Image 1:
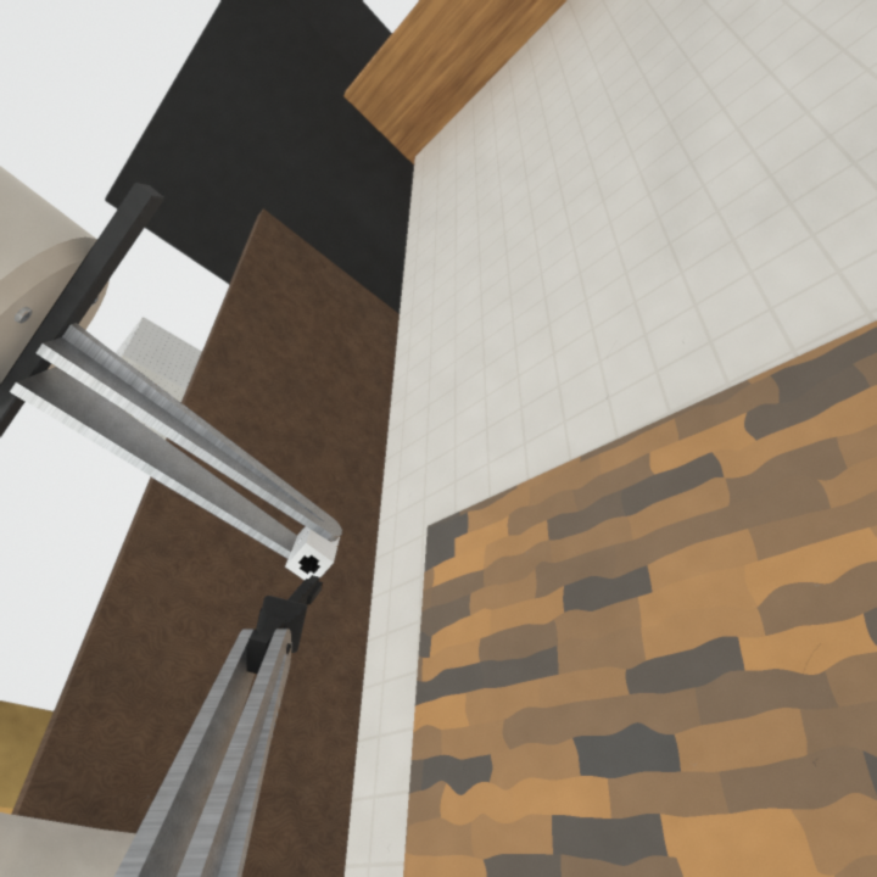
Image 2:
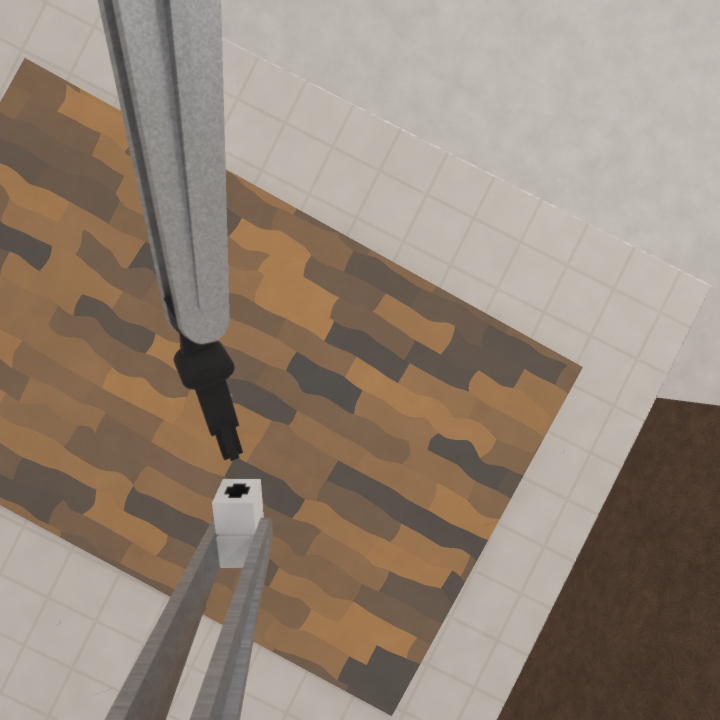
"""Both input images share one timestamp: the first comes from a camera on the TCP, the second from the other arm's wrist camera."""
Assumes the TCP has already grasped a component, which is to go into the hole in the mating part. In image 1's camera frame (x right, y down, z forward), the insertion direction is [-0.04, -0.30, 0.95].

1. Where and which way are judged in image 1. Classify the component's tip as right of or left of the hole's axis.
Right

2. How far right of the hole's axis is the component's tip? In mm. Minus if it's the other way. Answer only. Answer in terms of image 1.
3.3

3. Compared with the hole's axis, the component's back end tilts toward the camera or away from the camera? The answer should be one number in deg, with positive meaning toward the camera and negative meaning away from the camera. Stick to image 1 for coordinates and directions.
9.9

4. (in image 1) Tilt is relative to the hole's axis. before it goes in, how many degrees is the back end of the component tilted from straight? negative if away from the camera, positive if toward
+9.9°

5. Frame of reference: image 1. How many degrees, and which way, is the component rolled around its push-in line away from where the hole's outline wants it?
27.8° counterclockwise.

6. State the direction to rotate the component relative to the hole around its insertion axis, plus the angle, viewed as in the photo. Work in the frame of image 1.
clockwise, 27.8°

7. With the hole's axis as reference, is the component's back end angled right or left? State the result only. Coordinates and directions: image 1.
Left

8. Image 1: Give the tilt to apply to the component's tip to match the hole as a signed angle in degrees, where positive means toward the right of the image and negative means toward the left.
-10.0°

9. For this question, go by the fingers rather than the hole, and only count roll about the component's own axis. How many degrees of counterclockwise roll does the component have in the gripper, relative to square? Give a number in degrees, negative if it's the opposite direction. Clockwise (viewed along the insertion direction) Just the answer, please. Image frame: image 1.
-12.4

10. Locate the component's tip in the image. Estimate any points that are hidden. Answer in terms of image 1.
[314, 583]

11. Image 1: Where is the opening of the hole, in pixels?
[309, 564]

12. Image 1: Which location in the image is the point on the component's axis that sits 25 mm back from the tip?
[289, 614]

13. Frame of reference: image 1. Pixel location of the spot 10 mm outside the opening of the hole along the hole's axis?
[304, 580]

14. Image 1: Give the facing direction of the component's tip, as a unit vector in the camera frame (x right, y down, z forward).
[0.07, -0.09, 0.99]

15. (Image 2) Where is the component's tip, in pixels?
[232, 454]

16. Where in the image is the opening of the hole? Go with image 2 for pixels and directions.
[237, 490]

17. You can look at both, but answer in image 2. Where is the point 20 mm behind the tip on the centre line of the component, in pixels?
[215, 400]

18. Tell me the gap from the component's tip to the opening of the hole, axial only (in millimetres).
10.4

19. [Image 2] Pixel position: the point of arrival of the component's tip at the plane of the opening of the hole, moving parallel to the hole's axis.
[235, 484]

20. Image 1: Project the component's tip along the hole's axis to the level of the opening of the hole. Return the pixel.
[318, 567]

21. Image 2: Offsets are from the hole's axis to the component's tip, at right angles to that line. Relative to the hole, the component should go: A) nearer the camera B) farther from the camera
A

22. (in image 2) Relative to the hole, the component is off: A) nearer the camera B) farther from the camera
B
